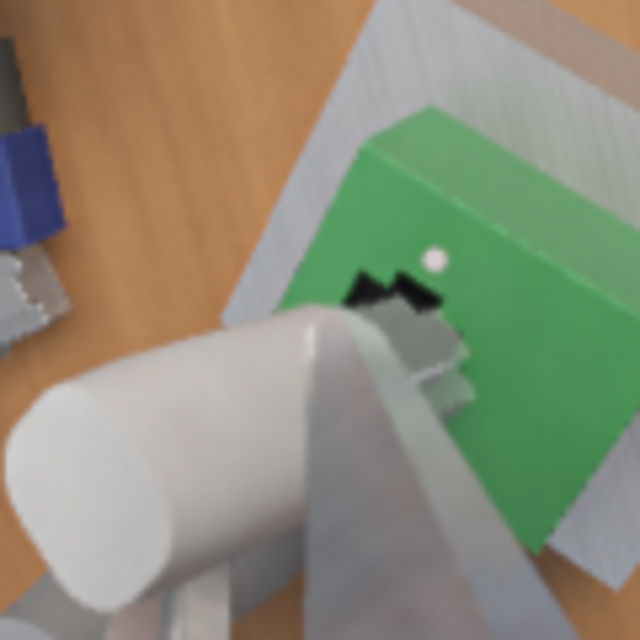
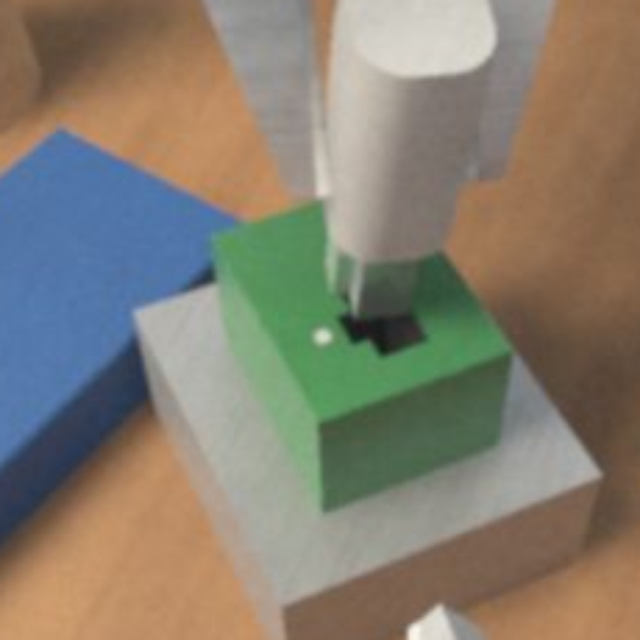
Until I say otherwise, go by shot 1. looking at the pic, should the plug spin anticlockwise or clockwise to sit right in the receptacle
anticlockwise
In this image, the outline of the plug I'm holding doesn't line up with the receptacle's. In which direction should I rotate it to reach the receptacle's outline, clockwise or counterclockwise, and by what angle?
Counterclockwise, 14°.
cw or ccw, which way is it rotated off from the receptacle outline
cw
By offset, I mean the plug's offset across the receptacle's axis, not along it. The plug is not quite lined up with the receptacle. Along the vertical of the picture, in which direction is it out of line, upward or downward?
Downward
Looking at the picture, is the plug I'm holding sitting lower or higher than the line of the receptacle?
lower
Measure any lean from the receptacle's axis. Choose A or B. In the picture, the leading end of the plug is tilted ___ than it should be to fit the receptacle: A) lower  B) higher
A
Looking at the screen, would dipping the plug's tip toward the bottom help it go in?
No
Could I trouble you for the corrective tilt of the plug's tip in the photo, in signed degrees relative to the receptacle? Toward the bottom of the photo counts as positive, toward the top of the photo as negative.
-6°
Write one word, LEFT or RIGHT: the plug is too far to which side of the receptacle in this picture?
RIGHT
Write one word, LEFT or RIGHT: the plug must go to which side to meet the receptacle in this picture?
LEFT
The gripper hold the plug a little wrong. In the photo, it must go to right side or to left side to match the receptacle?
Left side
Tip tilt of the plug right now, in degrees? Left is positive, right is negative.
-11°
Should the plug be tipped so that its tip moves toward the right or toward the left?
Its tip should move toward the left.
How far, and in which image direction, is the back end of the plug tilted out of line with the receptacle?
11° to the left
